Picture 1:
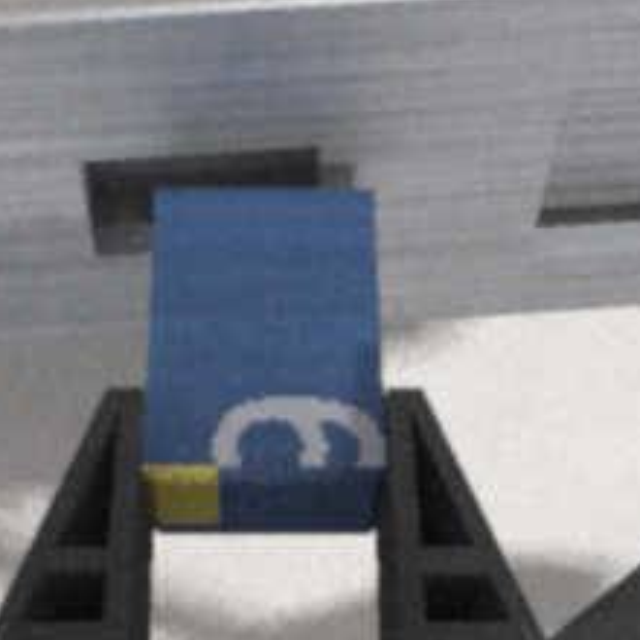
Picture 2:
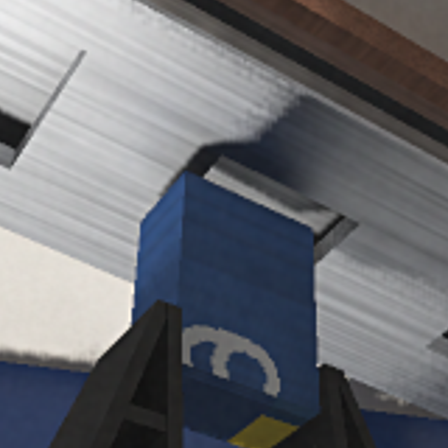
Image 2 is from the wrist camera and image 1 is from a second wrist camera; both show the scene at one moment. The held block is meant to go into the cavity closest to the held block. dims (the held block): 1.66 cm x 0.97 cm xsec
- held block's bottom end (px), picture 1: (264, 223)
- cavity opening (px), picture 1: (203, 204)
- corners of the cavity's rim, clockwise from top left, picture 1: (76, 161), (320, 145), (318, 243), (97, 257)
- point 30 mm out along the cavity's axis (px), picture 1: (222, 543)
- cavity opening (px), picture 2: (264, 219)
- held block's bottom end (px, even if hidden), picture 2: (227, 219)
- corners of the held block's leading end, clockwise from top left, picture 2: (188, 172), (303, 224), (262, 262), (150, 214)
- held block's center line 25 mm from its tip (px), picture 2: (221, 413)
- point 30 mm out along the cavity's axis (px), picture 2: (248, 446)
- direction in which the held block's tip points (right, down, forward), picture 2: [0.00, -0.77, 0.63]
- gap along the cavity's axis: 2 mm
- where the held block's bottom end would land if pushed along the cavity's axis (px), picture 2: (228, 203)
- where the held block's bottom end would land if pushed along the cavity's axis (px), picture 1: (262, 198)
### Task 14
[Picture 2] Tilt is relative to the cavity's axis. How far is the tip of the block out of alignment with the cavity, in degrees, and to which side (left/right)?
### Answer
3 degrees, left
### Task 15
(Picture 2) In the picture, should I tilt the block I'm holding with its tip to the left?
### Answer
No
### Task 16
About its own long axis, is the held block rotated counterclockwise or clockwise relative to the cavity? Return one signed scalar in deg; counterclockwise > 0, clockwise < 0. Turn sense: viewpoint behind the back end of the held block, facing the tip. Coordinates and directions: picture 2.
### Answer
-1
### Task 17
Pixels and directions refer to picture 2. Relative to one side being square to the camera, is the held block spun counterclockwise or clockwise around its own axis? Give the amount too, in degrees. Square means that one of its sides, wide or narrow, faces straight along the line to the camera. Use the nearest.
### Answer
clockwise, 31 deg
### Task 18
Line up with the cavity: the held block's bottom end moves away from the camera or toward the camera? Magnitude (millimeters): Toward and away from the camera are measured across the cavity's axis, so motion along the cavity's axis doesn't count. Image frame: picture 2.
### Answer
away, 2 mm
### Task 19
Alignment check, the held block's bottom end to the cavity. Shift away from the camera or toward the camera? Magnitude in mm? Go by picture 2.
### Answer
away, 2 mm
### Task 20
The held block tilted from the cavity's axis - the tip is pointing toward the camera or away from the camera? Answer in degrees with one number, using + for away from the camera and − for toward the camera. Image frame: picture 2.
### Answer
-2
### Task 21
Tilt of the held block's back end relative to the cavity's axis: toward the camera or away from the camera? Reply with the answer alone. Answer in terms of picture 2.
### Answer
away
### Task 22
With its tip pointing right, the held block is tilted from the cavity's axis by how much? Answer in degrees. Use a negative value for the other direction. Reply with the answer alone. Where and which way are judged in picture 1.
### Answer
4
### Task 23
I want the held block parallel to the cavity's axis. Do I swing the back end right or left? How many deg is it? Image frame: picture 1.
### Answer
right, 4 deg
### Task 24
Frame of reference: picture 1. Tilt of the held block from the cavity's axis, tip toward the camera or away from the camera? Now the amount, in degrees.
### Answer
0 deg
